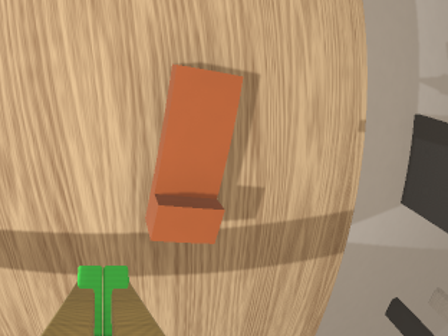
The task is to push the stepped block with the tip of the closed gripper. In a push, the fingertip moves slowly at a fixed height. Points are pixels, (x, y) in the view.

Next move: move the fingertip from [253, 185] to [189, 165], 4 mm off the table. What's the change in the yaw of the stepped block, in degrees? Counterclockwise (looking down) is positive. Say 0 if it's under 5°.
0
